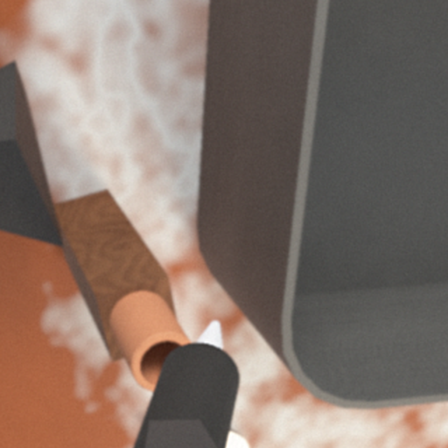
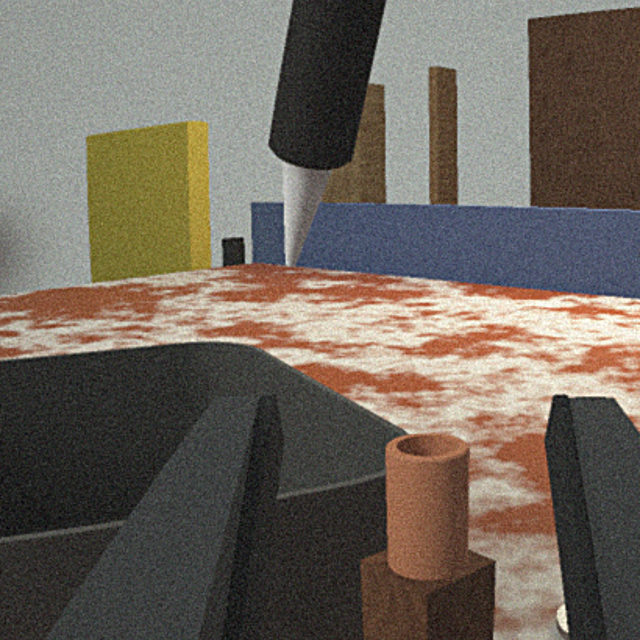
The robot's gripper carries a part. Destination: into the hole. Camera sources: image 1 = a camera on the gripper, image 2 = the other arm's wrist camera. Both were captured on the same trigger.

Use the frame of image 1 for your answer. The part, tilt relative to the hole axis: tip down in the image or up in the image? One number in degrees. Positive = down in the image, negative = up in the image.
-1

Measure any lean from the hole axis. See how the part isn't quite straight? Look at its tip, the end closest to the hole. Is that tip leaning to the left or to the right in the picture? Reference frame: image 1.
Right

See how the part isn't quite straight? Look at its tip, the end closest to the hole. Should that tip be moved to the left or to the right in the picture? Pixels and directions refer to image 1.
Left

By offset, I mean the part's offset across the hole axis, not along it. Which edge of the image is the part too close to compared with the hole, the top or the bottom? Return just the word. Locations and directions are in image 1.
top

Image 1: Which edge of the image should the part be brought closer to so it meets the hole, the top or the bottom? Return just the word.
bottom

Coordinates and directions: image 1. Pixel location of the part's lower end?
(215,325)

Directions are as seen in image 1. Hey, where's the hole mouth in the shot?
(164,363)

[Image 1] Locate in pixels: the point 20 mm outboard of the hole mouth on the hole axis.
(188,406)

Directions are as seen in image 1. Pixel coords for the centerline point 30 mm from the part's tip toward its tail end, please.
(191,409)

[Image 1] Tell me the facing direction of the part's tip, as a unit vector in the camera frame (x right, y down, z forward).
[0.21, -0.52, 0.83]

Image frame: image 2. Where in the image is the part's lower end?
(290,264)

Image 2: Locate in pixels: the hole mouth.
(427,445)

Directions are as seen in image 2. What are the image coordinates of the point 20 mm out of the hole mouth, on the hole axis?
(426,339)

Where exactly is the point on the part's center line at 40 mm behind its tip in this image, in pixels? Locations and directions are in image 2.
(336,17)

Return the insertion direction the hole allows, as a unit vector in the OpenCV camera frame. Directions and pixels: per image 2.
[0.01, 0.99, 0.13]

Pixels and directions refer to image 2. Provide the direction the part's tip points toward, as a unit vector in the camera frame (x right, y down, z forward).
[-0.22, 0.86, 0.46]

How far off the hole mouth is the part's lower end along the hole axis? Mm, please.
35 mm

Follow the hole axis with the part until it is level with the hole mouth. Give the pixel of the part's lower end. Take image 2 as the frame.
(299,471)

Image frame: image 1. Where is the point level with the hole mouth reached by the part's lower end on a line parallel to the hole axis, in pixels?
(165,256)

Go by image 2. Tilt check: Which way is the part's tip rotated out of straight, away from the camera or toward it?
The tip is rotated 22° away from the camera.

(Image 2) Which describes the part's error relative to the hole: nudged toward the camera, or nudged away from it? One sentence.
It's nudged toward the camera.
